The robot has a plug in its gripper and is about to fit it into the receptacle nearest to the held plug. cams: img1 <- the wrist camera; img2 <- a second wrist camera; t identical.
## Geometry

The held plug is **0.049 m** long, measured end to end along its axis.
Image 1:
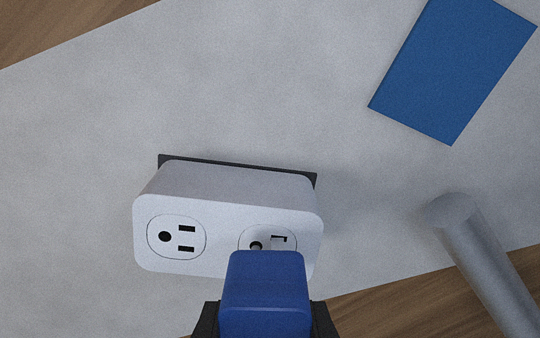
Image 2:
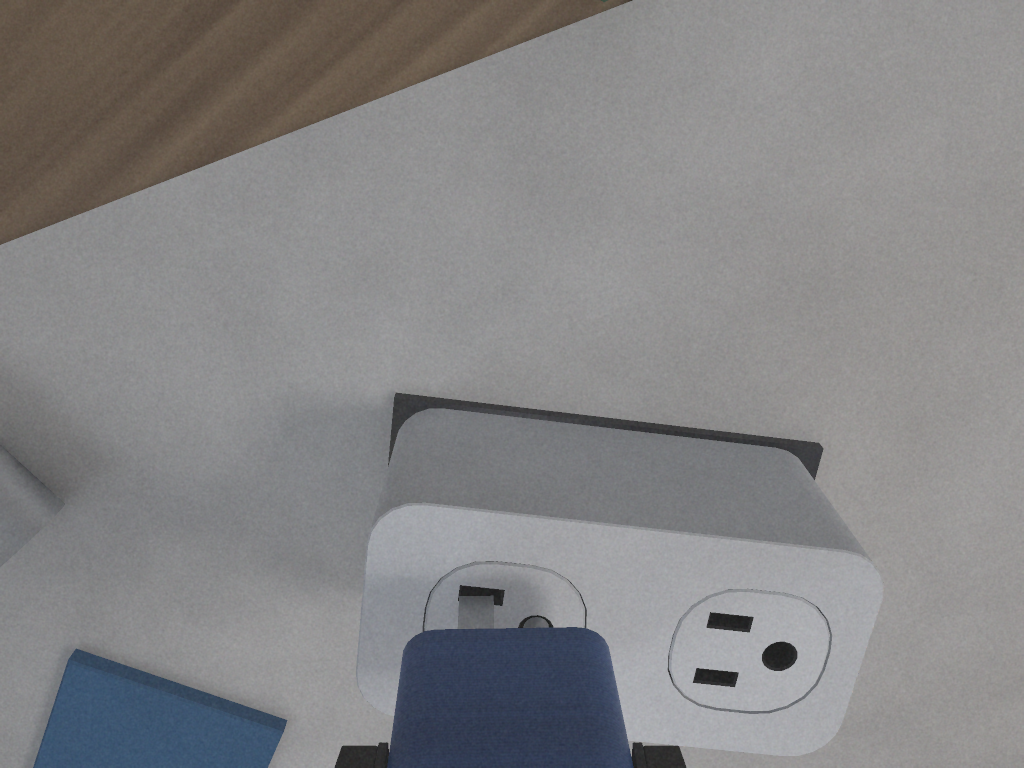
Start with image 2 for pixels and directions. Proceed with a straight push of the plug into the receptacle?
No. Turn the plug 7° clockwise, as seen from its rear end. Then slide it straight in.

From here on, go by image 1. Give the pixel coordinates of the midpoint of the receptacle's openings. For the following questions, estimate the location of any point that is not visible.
[267, 247]

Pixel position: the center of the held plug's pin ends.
[267, 248]

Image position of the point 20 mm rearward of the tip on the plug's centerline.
[266, 276]

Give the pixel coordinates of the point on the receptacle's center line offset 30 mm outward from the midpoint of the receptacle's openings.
[267, 291]

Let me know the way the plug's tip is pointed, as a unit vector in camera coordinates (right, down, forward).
[0.03, -0.40, 0.92]

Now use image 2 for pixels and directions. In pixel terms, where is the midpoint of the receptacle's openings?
[504, 627]

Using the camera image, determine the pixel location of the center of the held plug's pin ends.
[504, 626]

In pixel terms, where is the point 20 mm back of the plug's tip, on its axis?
[506, 701]

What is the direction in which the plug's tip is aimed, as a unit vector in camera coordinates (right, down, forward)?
[-0.03, -0.35, 0.94]

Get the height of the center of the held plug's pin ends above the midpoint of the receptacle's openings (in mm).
0 mm

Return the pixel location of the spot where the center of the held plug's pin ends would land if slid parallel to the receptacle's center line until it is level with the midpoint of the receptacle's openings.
[504, 625]

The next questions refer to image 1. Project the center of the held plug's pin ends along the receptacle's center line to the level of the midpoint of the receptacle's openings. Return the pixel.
[267, 248]
